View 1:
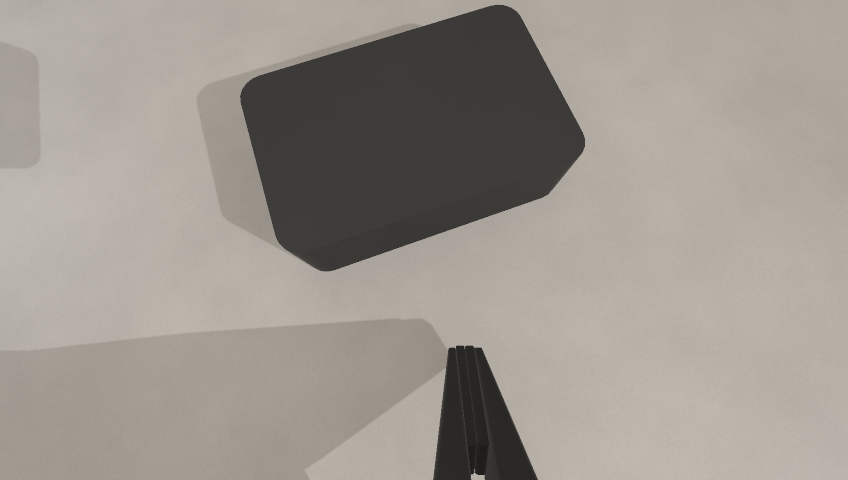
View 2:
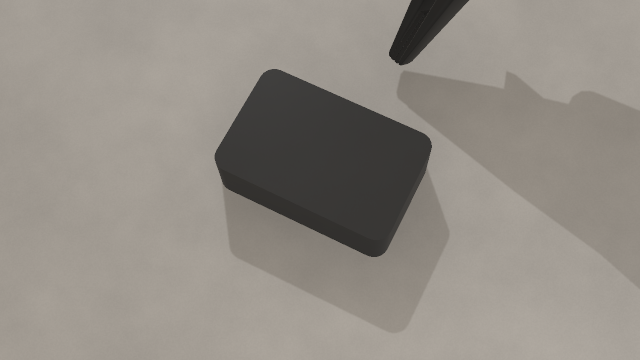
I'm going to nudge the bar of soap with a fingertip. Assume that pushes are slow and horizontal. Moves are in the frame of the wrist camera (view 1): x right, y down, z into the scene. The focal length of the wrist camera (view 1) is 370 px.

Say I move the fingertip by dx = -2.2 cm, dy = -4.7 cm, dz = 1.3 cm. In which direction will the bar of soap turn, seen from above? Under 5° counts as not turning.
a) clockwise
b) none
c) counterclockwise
a

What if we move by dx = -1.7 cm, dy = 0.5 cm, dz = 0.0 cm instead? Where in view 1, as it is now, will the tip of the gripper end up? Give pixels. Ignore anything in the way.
(403, 376)

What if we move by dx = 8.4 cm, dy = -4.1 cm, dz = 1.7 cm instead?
(709, 219)
